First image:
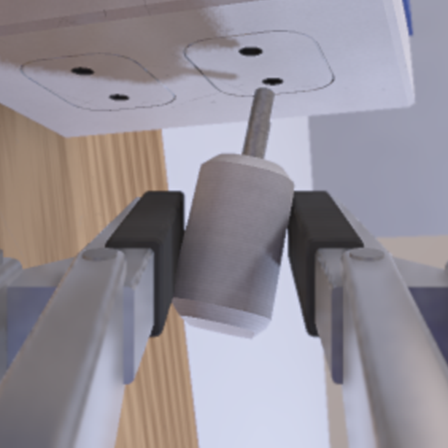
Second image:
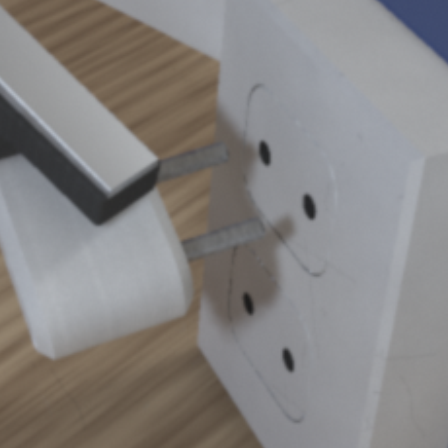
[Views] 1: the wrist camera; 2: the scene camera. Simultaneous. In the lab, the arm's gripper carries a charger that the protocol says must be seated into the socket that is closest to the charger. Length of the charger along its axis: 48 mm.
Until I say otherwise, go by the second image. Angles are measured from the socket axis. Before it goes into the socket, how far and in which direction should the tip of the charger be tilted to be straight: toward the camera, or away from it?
10° away from the camera

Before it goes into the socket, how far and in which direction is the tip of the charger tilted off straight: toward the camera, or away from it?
10° toward the camera

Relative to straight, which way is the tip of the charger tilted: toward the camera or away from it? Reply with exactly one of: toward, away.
toward

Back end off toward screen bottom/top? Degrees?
Toward screen bottom, 4°

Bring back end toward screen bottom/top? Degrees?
Toward screen top, 4°
